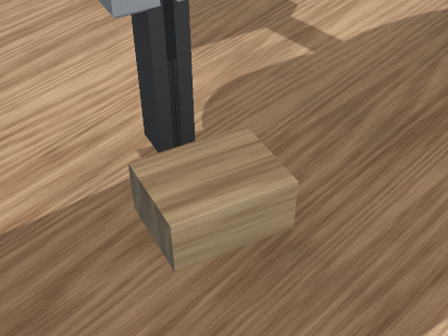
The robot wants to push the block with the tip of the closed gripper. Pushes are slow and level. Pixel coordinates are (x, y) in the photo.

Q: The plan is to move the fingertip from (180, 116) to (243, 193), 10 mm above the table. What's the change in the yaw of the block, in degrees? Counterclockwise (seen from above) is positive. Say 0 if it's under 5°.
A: -26
